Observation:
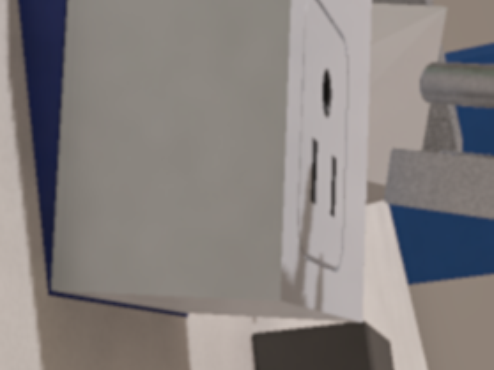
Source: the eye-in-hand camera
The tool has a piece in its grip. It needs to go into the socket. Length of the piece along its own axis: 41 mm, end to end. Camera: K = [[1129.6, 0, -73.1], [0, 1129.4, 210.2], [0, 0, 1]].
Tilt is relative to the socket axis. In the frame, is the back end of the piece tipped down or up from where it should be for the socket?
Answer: down

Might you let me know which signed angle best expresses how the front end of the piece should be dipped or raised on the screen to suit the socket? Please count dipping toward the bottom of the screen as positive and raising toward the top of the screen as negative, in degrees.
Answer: +7°

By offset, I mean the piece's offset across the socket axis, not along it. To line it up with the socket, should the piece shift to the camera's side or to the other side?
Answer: the other side

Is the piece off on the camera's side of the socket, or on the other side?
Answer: the camera's side

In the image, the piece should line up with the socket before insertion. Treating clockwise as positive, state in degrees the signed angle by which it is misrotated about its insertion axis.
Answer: -10°

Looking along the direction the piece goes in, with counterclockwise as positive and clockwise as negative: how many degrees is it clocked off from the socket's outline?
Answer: 10°

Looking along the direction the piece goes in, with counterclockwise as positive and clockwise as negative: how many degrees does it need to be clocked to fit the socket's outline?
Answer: -10°

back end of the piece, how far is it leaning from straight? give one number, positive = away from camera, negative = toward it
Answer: -18°

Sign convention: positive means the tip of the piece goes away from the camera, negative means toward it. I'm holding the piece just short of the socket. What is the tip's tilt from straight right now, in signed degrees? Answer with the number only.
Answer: 18
